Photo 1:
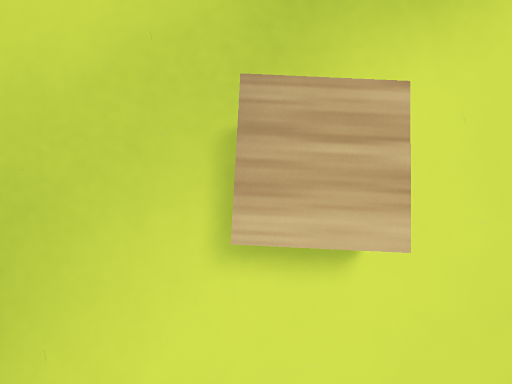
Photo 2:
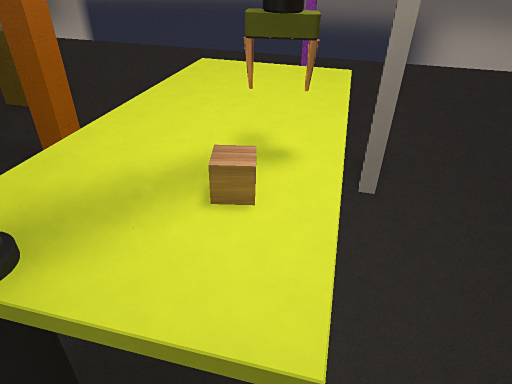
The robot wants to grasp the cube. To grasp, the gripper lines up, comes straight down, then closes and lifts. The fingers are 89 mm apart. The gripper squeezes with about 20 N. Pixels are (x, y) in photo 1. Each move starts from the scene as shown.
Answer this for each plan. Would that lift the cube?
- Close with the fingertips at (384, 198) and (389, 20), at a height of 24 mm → No.
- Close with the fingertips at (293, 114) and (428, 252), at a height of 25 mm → No.
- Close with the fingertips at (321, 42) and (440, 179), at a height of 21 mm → No.
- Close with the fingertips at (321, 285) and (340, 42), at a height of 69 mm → No.
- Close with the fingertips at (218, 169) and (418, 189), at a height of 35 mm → Yes.
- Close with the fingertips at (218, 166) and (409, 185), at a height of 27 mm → Yes.
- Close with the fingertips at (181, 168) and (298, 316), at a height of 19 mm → No.
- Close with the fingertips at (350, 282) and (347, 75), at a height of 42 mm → Yes.
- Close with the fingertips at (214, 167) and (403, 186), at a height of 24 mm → Yes.
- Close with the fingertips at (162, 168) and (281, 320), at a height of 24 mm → No.
